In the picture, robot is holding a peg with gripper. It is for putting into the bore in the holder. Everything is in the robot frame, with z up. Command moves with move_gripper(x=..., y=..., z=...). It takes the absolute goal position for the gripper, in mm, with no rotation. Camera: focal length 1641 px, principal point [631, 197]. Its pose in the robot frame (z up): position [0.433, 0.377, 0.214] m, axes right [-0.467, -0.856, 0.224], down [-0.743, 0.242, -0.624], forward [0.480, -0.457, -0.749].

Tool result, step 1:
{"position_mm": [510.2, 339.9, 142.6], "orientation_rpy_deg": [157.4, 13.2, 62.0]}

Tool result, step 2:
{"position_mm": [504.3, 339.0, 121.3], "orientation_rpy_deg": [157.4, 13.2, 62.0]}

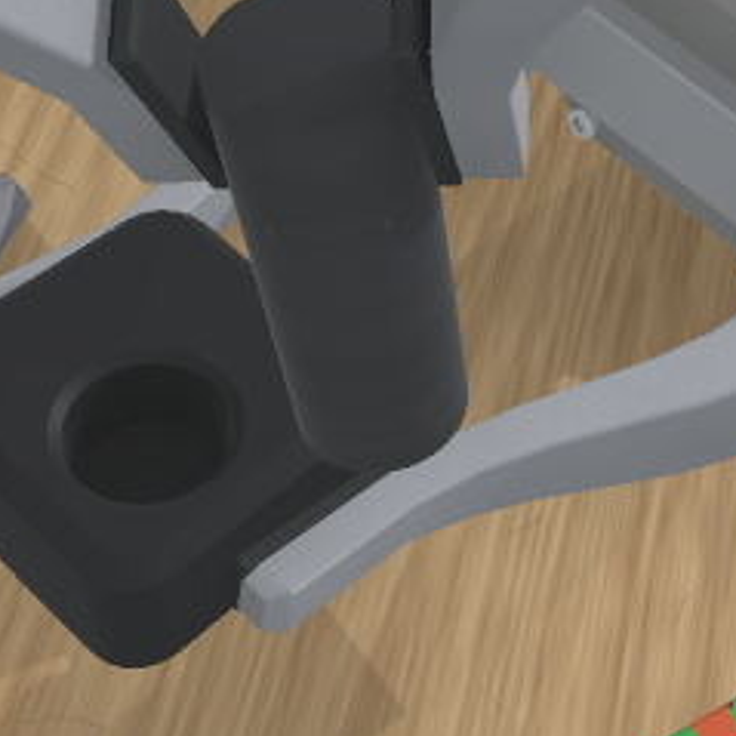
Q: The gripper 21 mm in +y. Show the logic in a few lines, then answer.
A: Now at [504.3, 339.0, 121.3]
Move by [0.0, 21.0, 0.0]
x: 504.3 + 0.0 = 504.3
y: 339.0 + 21.0 = 360.0
z: 121.3 + 0.0 = 121.3
Answer: move_gripper(x=504.3, y=360.0, z=121.3)
